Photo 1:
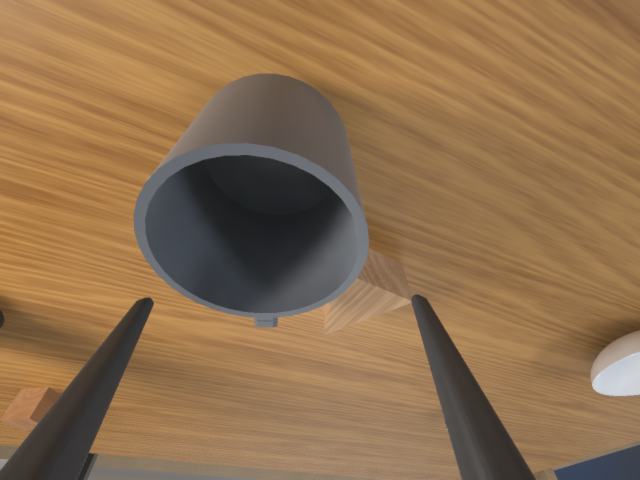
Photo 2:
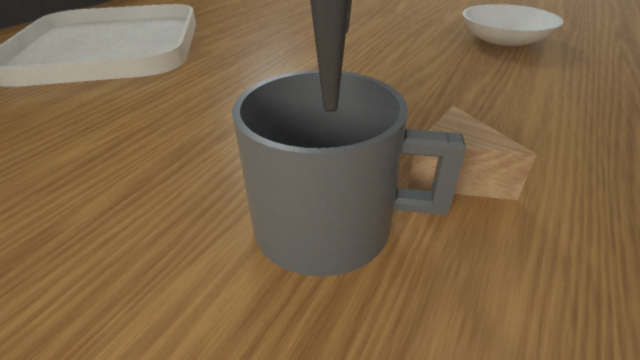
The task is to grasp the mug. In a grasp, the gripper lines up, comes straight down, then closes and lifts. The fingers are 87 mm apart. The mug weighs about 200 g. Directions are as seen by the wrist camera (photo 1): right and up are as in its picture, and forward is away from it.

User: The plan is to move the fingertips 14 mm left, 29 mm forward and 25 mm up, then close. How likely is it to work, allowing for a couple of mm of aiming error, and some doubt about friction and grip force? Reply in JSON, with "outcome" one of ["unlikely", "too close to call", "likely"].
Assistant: {"outcome": "too close to call"}
